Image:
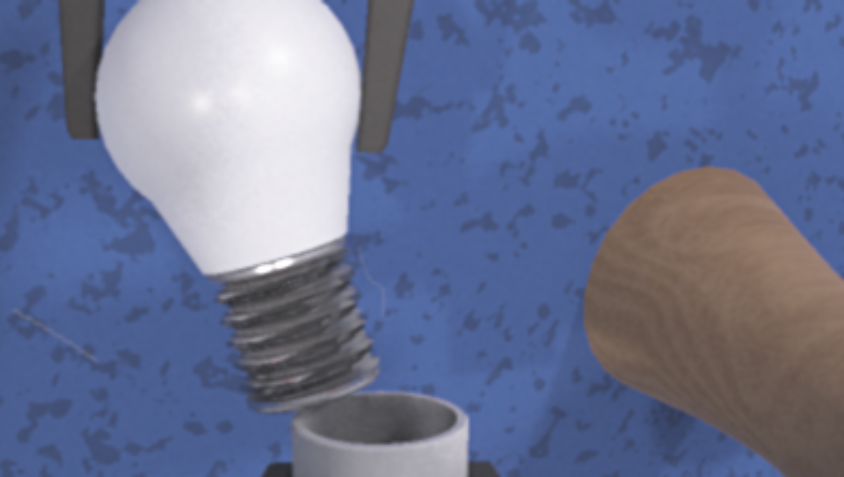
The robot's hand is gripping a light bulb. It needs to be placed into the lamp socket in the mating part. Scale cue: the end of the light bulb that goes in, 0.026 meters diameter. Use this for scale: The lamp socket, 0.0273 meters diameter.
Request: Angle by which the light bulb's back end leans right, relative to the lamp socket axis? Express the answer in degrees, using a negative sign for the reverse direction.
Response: -14

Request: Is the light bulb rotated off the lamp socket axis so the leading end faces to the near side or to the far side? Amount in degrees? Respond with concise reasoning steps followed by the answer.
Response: If it were straight, the light bulb would be seen about 73° from end-on
It's seen about 76° from end-on
Its back end leans 76 - 73 = 3° to the far side, so its leading end points to the near side
Answer: 3° to the near side

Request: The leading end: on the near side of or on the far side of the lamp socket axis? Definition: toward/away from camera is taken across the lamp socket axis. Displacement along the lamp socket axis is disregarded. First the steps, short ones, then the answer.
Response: Leading end at (314, 389), lamp socket at (379, 417)
Gap along the axis ≈ 2.9 mm
Pushed straight in, it lands at (314, 405)
Its miss has a component of 13.7 px to the far side
Scale that way ≈ 1.78 px/mm
Offset = 13.7 / 1.78 = 7.7 mm
Answer: Far side

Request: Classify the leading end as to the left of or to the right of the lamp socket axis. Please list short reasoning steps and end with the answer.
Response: Leading end at (314, 389), lamp socket at (379, 417)
Gap along the axis ≈ 2.9 mm
Pushed straight in, it lands at (314, 405)
Its miss has a component of 64.4 px left
Scale that way ≈ 5.64 px/mm
Offset = 64.4 / 5.64 = 11.4 mm
Answer: Left

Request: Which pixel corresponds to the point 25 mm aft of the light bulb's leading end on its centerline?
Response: (275, 256)

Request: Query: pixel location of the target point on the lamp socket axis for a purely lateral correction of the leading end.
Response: (379, 401)
